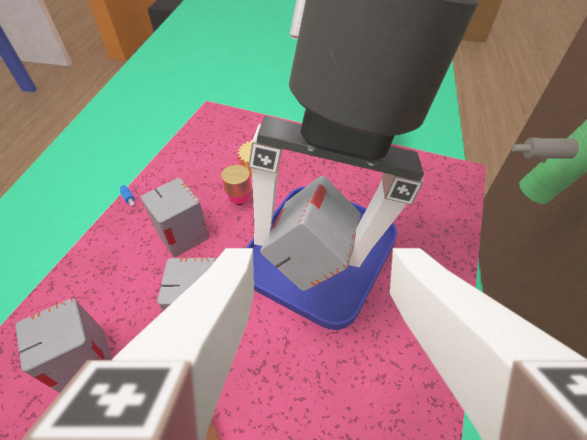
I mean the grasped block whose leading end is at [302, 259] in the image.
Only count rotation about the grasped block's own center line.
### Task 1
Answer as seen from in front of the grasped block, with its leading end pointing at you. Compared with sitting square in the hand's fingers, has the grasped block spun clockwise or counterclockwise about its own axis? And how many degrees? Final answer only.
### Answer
31.4° clockwise

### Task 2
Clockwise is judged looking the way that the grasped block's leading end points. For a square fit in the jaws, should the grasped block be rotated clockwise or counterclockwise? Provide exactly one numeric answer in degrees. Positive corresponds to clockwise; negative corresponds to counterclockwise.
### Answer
31.4

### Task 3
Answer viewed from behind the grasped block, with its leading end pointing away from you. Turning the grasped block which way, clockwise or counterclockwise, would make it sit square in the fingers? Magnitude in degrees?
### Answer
31.4° clockwise
